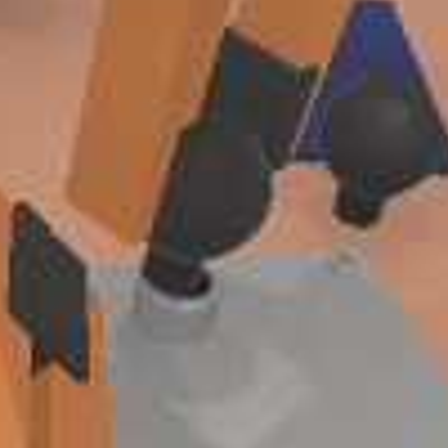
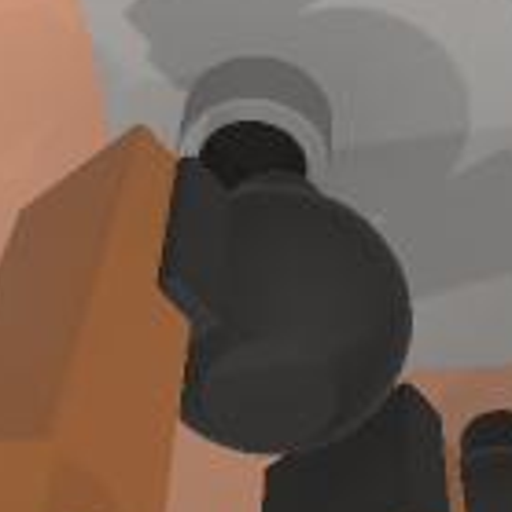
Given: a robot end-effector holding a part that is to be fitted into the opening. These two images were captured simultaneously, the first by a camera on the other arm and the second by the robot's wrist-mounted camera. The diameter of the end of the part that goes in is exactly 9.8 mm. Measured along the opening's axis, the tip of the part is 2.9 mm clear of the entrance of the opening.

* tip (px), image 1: [168, 274]
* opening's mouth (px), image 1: [180, 278]
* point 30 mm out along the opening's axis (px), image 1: [213, 132]
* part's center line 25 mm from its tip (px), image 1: [206, 155]
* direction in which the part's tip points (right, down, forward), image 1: [-0.18, 0.77, 0.61]
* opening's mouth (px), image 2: [252, 168]
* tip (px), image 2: [277, 212]
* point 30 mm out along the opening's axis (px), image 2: [228, 361]
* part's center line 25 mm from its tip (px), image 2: [271, 360]
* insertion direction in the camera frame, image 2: [0.03, -0.60, 0.80]
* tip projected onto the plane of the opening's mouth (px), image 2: [278, 195]
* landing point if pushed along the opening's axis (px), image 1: [166, 288]
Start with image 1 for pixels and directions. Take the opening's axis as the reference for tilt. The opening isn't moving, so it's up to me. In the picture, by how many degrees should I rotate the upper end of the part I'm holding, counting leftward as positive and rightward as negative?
4°
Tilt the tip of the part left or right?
Right
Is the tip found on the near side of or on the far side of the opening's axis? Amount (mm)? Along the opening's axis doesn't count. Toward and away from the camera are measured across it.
near side, 3 mm
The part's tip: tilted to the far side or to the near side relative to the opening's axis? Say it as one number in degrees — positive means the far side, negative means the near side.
1
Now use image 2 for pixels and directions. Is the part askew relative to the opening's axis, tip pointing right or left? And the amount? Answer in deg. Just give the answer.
left, 1 degree
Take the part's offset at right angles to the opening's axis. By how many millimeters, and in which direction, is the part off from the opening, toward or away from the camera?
3 mm away from the camera
